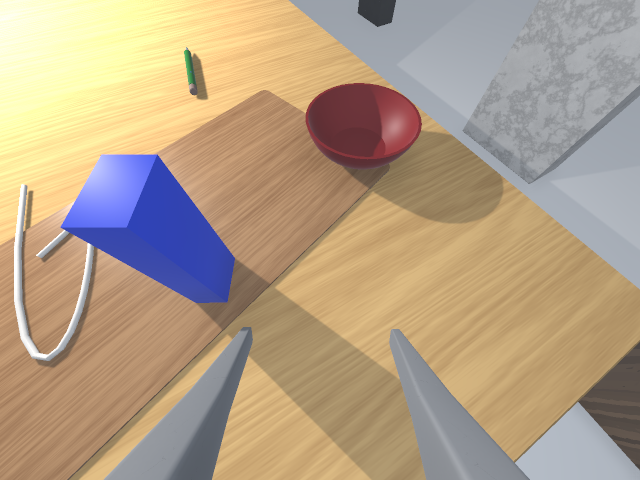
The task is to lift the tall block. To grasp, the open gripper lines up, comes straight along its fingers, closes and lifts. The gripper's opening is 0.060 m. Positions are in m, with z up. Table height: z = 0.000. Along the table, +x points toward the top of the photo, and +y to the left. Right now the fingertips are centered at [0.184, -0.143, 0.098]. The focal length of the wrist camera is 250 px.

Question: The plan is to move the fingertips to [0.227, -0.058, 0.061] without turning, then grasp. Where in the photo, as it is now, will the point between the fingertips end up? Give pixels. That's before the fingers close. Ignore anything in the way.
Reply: [190, 270]

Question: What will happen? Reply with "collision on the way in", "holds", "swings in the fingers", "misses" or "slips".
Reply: holds

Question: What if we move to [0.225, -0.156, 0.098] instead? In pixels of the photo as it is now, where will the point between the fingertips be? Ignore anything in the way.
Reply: [347, 249]

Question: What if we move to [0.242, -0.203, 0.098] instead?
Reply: [430, 220]

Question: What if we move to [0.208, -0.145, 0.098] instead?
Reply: [326, 281]

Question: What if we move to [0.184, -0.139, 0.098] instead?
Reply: [311, 334]
